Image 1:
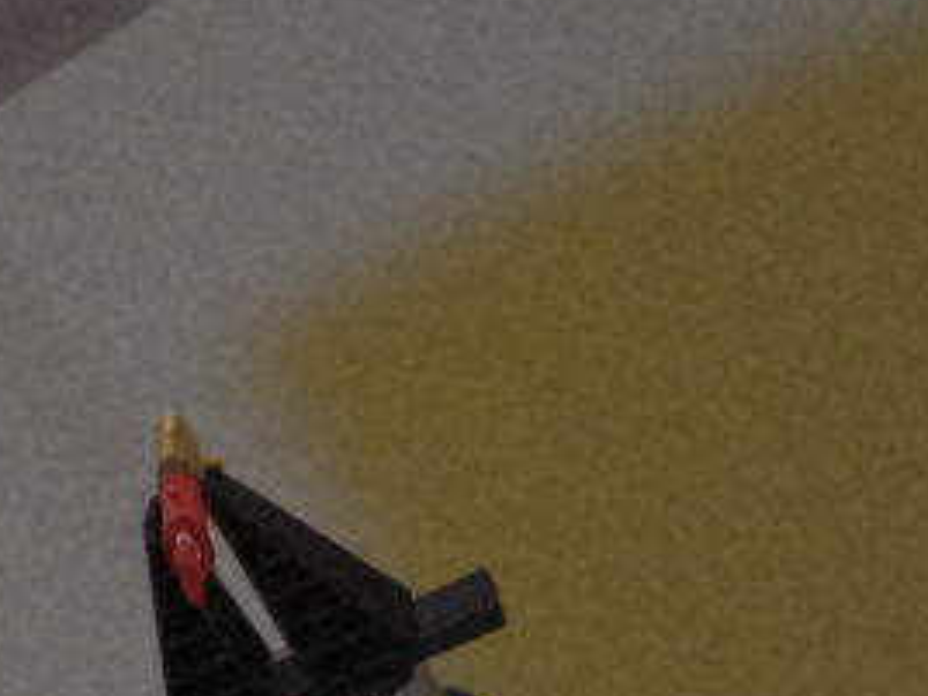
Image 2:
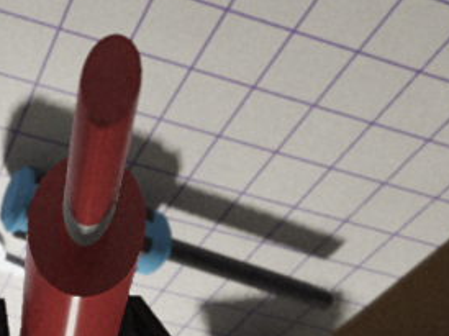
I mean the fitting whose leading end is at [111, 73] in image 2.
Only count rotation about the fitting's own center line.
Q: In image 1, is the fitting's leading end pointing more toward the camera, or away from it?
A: toward

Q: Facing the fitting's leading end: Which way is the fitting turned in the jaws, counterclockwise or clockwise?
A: clockwise

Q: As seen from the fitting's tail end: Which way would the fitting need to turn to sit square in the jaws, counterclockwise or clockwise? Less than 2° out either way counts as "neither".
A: clockwise

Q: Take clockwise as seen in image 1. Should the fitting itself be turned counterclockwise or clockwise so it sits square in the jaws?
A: counterclockwise
